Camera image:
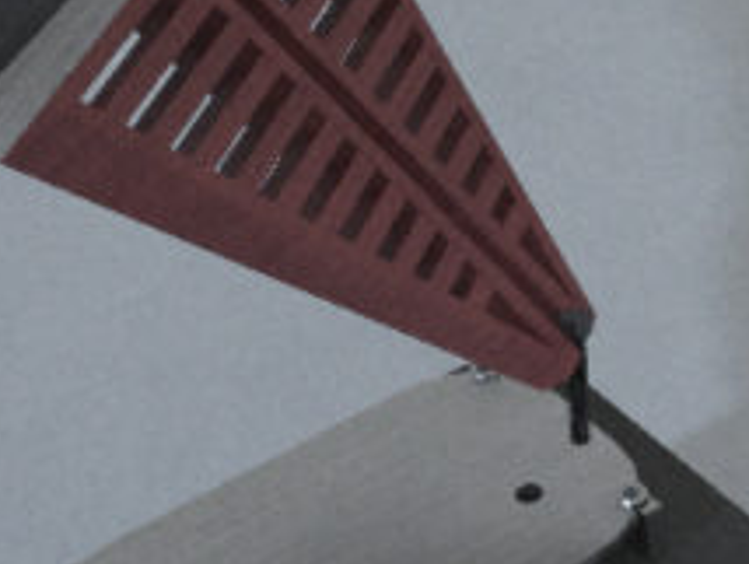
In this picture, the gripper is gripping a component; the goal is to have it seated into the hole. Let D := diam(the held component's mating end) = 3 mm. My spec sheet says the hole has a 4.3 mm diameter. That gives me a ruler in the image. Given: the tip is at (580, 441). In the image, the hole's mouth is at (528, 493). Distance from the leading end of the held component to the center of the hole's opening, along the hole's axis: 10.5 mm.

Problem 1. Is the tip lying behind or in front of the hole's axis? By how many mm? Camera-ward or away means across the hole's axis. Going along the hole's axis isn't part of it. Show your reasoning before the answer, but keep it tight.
Tip at (580, 441), hole at (528, 493)
Gap along the axis ≈ 10.5 mm
Pushed straight in, it lands at (589, 496)
Its miss has a component of 13.1 px toward the viewer
Scale that way ≈ 4.67 px/mm
Offset = 13.1 / 4.67 = 2.8 mm
=> In front, 2.8 mm

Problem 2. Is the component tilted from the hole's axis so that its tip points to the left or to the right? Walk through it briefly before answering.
Tip at (580, 441)
10 mm back along its center line: (577, 376)
If it were straight, that would be at (571, 386)
The difference has a component of 7.8 px to the right
At about 7.32 px/mm, that's 7.8 / 7.32 = 1.1 mm
Its tail end leans asin(1.1 / 10) = 6° that way, so its tip points to the left
=> Left

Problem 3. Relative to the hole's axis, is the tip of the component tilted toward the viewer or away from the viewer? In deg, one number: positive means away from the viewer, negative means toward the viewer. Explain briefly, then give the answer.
If it were straight, the component would be seen about 49° from end-on
It's seen about 64° from end-on
Its tail end leans 64 - 49 = 15° away from the viewer, so its tip points toward the viewer
=> -15

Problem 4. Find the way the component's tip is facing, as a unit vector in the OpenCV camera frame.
[-0.02, 0.88, 0.48]

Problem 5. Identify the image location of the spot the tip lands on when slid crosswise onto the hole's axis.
(518, 438)
